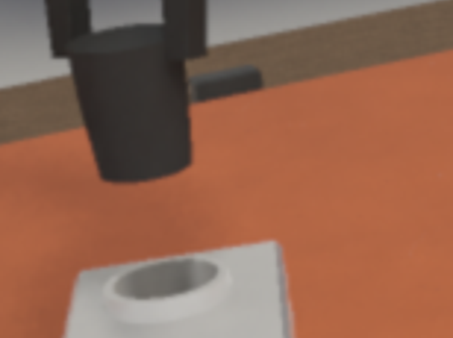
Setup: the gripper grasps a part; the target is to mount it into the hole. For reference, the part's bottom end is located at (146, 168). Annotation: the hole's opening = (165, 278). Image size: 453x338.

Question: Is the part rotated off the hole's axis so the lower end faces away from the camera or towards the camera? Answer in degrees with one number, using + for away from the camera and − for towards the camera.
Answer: 0

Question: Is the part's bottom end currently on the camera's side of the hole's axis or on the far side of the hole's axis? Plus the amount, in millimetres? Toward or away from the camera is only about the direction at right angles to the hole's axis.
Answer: Can't tell exactly from this view: probably between 3.0 mm to the camera's side and 7.0 mm to the far side. A closer look or another angle would help.

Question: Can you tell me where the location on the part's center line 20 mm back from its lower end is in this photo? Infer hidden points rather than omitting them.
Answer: (134, 98)

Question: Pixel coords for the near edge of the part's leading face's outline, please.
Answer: (148, 181)

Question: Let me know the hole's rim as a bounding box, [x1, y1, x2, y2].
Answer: [112, 259, 218, 299]

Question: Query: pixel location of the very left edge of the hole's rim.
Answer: (112, 288)

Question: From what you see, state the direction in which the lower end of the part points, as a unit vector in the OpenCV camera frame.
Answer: [0.12, 0.95, 0.28]

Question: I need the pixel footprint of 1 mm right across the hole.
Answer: 3.6

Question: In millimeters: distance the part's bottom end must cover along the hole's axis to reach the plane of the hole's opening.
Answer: 32.7 mm
